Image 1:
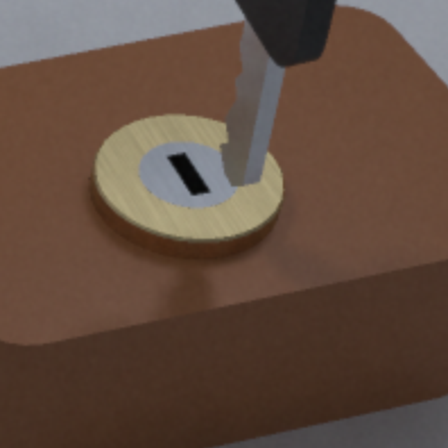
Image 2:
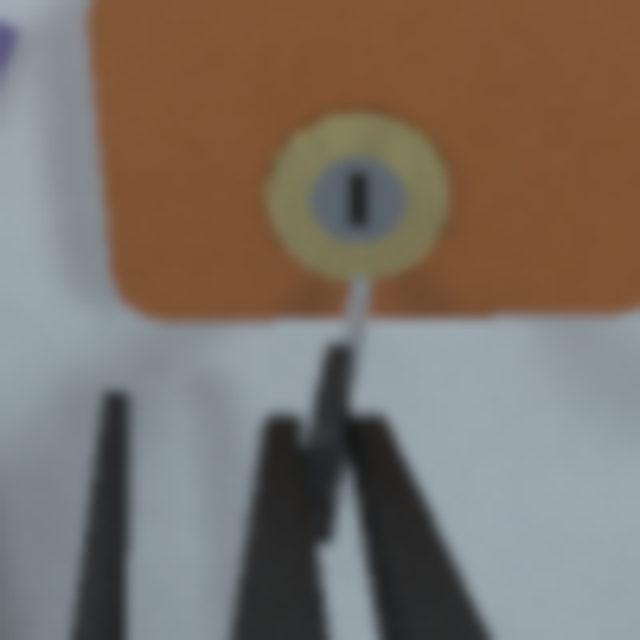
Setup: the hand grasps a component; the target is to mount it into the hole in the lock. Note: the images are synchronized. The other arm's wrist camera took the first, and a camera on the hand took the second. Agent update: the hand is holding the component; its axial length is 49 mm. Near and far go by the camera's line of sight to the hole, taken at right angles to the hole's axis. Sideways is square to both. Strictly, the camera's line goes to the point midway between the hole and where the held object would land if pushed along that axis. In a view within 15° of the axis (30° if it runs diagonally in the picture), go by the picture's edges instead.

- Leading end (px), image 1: [236, 177]
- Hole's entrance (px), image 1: [188, 174]
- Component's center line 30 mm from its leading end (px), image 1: [269, 9]
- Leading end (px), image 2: [361, 292]
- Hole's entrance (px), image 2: [358, 200]
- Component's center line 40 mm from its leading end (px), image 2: [328, 451]
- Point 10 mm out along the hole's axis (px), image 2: [359, 229]
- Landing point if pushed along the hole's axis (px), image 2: [361, 265]
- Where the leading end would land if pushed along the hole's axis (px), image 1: [222, 223]
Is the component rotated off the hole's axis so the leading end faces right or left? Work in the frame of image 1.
Right
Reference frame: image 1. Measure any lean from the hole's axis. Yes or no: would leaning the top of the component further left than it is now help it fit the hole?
no
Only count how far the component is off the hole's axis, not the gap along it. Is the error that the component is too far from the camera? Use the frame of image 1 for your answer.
No
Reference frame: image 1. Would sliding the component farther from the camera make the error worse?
No
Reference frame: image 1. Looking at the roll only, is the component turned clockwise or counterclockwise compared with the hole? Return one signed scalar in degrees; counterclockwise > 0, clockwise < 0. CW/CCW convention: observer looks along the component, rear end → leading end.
-3.6
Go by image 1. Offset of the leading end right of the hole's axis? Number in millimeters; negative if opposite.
6.5
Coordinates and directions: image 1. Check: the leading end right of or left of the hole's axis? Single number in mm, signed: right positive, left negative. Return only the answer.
6.5
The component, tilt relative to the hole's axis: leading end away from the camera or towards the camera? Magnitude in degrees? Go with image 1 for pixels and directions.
Away, 5.5°
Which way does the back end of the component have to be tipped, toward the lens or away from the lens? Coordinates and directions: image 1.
Away from the lens
